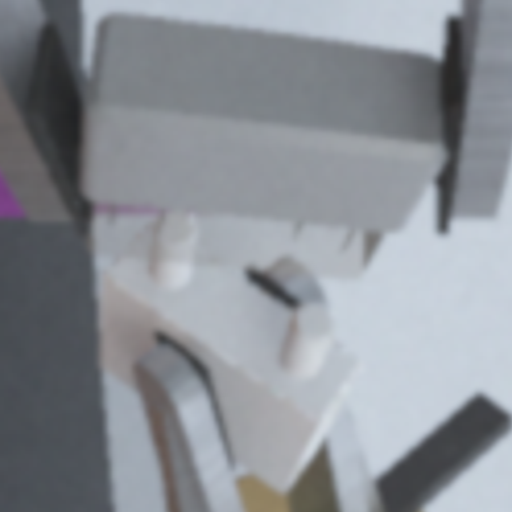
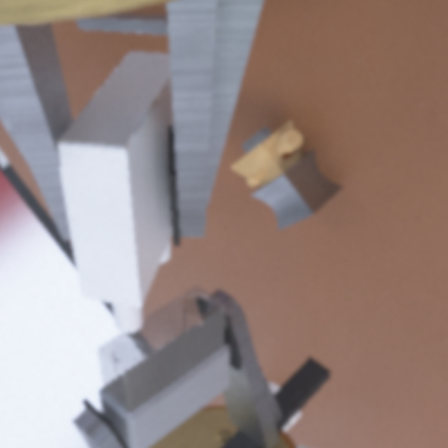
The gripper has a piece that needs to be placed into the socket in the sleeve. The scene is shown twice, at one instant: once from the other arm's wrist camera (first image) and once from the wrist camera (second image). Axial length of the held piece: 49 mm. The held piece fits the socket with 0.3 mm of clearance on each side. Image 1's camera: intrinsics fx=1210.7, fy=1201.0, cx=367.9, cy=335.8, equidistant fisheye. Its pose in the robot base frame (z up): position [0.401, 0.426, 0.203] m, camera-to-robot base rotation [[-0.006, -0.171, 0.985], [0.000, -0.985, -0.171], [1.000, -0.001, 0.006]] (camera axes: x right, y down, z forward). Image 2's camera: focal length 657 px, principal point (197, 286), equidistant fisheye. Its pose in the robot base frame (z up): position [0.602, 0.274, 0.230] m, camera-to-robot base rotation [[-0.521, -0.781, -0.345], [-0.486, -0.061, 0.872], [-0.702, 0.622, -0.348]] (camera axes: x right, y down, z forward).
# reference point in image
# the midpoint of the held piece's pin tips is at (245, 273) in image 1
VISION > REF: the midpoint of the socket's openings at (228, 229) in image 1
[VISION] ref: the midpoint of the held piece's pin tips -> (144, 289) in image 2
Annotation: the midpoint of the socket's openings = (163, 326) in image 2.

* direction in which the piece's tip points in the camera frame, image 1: [0.21, -0.41, -0.89]
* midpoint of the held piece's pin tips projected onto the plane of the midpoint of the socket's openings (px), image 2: (147, 332)
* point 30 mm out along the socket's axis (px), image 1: (200, 325)

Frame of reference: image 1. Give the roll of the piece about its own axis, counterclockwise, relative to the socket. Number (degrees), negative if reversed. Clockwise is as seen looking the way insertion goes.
33

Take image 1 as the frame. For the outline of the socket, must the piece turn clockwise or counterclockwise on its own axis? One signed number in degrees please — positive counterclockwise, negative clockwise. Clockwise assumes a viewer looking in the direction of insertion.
-33
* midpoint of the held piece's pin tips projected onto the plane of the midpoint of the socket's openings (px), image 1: (261, 225)

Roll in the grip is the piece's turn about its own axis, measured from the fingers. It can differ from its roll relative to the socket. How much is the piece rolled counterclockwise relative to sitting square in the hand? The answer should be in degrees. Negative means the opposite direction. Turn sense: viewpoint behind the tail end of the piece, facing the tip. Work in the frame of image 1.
-14
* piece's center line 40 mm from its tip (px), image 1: (215, 385)

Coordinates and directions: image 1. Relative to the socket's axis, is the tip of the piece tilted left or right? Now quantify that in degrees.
left, 2 deg

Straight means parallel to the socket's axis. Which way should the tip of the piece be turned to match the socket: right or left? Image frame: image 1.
Right
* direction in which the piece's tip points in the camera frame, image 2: [0.01, 0.72, 0.69]
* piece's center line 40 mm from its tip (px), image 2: (131, 133)

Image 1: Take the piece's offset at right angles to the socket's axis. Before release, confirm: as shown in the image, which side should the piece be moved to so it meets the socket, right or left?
Left
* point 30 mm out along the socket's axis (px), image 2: (157, 224)

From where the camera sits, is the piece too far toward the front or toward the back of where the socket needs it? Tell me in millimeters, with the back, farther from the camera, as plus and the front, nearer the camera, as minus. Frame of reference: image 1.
+1.8 mm
